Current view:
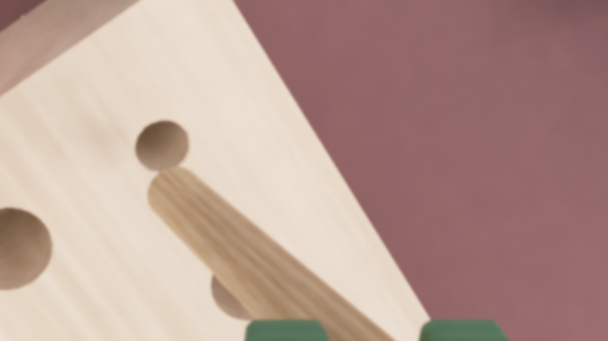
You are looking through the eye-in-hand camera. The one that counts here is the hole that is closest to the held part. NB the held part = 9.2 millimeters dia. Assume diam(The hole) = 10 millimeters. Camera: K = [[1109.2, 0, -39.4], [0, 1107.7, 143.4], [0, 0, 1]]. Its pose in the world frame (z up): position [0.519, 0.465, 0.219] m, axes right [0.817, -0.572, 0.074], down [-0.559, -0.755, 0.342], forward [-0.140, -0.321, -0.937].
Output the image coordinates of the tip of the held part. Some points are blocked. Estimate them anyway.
(172, 191)

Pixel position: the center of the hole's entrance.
(162, 146)

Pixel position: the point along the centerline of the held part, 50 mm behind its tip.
(309, 317)

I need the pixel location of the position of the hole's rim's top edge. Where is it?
(164, 120)

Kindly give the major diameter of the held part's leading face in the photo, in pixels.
45 px

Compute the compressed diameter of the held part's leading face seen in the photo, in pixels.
40 px

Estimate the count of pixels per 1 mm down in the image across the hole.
5.2

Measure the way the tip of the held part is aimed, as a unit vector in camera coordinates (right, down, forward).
[-0.15, -0.26, 0.95]

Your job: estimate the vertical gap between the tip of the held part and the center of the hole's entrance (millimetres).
18.8 mm

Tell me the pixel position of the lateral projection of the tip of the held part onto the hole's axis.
(190, 186)

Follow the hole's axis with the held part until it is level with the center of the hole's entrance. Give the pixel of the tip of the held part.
(146, 151)

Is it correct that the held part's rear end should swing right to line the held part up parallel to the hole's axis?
no

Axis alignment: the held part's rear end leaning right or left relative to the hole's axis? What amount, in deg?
right, 4°

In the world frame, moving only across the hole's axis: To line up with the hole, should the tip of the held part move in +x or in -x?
+x

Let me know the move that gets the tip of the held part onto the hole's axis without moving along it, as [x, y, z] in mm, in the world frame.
[2.9, -1.0, 0.0]

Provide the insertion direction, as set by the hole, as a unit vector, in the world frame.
[0.00, 0.00, -1.00]

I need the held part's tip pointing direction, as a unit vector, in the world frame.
[-0.11, -0.02, -0.99]

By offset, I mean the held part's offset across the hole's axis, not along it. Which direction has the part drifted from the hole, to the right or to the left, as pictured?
It has drifted to the left.

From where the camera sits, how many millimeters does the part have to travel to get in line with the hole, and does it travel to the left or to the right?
3.0 mm, to the right

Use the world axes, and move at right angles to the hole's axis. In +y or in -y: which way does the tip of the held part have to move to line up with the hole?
-y

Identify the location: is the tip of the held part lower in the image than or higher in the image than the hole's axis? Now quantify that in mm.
lower, 0.9 mm

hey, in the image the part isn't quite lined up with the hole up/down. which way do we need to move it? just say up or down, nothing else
up

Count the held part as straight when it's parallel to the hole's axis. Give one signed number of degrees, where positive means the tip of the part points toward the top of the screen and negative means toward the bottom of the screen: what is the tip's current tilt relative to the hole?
-5
